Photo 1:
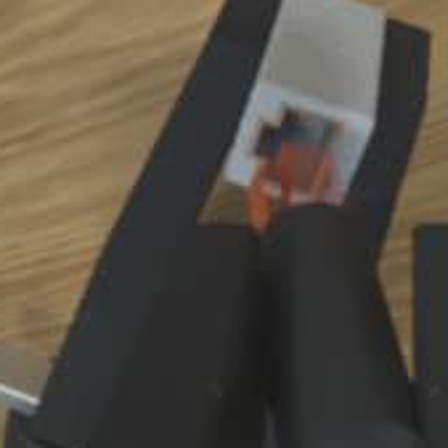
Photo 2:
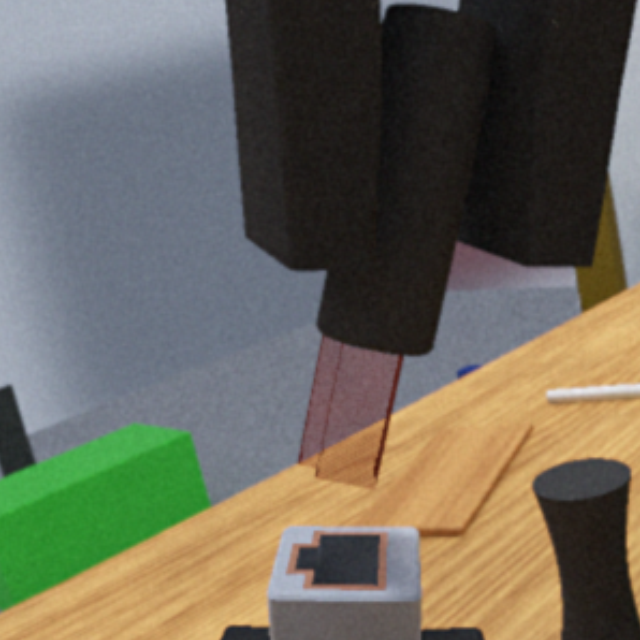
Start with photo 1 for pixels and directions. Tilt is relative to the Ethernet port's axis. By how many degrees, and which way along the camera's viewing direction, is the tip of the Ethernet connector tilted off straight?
4° away from the camera

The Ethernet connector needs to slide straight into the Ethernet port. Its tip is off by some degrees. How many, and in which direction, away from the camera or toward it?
4 degrees, away from the camera.

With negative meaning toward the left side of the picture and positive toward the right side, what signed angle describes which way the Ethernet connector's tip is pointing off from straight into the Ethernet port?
-13°

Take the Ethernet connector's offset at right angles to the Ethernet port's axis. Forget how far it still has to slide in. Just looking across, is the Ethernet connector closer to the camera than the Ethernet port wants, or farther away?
closer

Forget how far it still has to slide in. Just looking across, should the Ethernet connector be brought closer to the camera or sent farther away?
farther away
